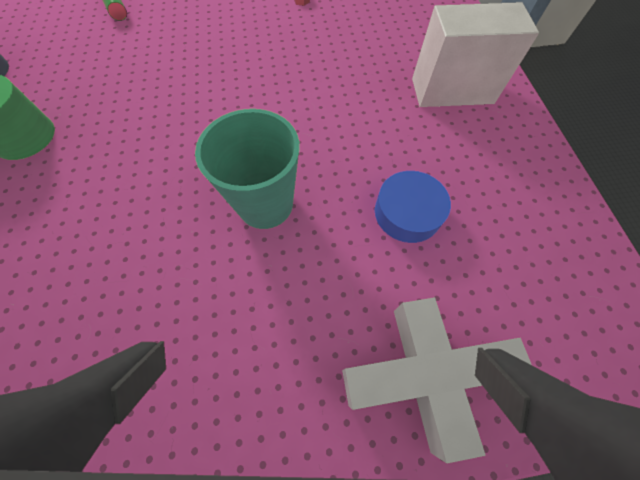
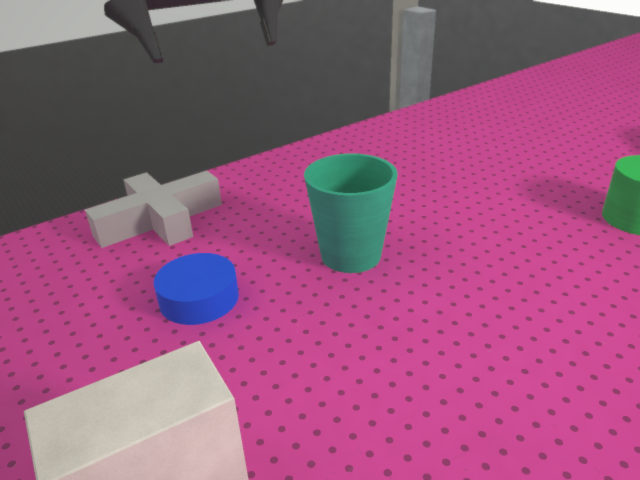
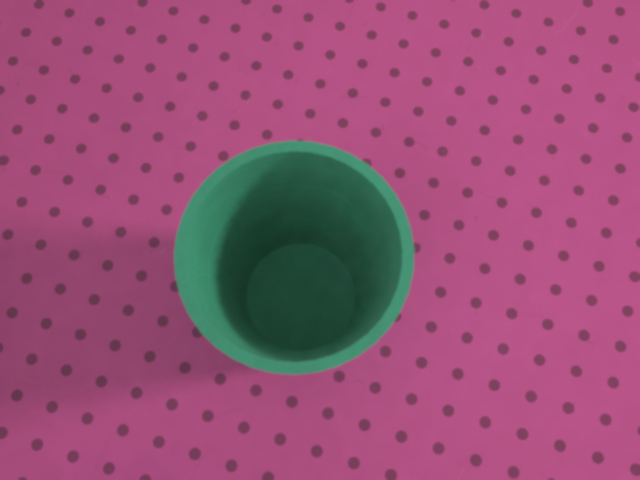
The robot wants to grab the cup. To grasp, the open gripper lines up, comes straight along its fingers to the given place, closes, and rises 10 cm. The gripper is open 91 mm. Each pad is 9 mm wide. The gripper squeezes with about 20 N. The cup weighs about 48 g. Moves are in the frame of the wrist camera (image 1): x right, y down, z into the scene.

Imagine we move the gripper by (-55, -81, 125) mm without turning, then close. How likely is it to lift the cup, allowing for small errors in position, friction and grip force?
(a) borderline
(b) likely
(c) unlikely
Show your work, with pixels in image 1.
Open fingertips: (177, 172) and (307, 175)
Their height above the table: 61 mm
Way in: clear.
The fingers overlap it by 20 mm from their tips.
Width at the pads: 63 mm
Once gripped, the pads press on it about 20° from head-on.
Weight: about 48 g
Center of mass: (258, 181)
The pads can hold that.
Answer: b
